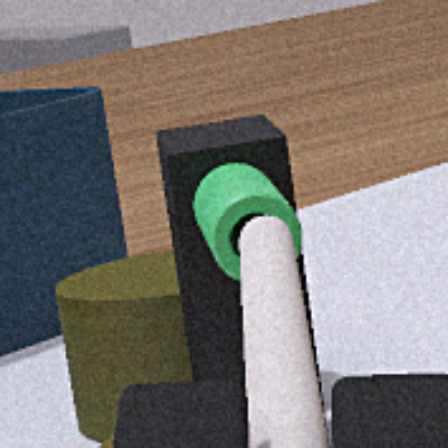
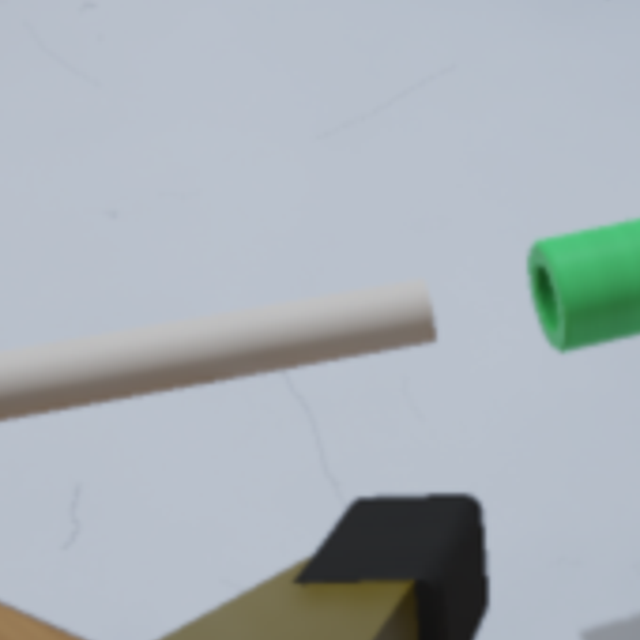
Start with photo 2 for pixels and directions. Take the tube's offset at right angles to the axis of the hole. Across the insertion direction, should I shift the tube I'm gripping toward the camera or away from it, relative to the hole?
I should shift it away from the camera.

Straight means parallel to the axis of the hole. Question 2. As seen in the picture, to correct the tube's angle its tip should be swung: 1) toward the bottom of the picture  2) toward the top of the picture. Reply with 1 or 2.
2

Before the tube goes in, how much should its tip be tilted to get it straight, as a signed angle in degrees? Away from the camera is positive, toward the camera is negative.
+5°

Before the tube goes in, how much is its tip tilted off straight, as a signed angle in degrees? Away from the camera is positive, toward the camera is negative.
-5°

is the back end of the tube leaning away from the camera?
yes

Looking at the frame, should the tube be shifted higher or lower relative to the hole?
Lower

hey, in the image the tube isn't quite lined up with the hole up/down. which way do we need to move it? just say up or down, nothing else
down

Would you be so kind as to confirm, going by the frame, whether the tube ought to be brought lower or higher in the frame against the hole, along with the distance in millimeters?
Lower, 1.2 mm
